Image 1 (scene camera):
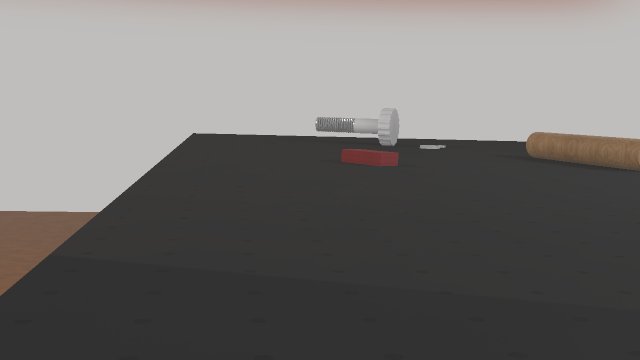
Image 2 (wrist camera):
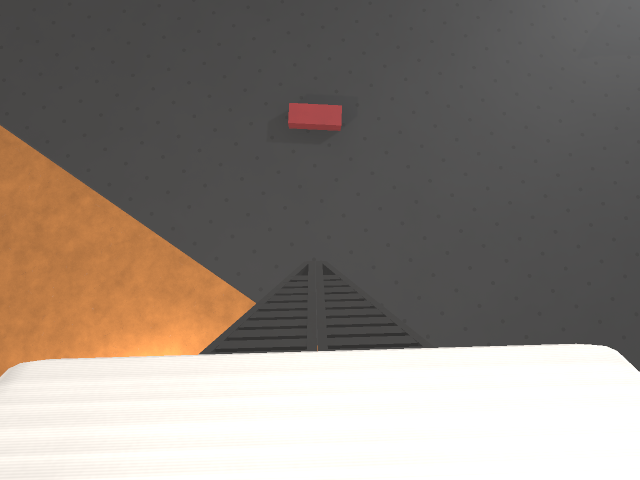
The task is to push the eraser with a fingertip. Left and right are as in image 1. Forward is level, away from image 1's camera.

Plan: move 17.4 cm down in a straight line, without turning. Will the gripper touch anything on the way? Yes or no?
Yes
